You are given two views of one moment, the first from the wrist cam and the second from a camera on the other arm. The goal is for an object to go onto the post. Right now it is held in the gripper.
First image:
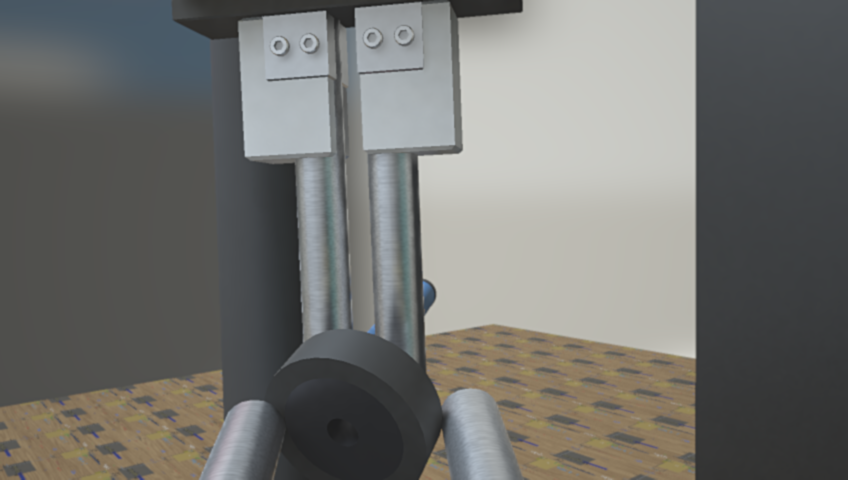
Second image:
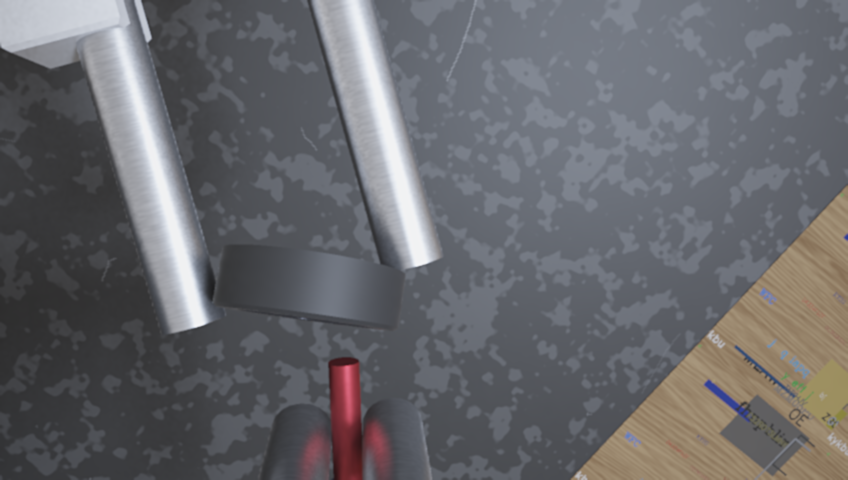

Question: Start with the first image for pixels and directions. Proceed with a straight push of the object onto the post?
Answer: Not yet. Tilt the object's back end 10 deg right and 16 deg up in the image, pivoting on its leading end. Move the object 7 mm left and 3 mm down in the image. Then push it straight on.
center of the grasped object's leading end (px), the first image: [364, 398]
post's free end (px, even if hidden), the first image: [347, 390]
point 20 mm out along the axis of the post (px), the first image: [322, 424]
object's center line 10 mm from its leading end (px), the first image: [346, 426]
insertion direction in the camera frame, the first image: [0.17, -0.16, 0.97]
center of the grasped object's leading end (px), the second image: [306, 319]
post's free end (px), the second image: [343, 361]
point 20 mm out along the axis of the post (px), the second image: [339, 269]
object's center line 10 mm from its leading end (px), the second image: [314, 271]
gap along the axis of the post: 10 mm
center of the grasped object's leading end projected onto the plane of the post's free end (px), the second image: [309, 366]
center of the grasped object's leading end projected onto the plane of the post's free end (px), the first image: [375, 382]
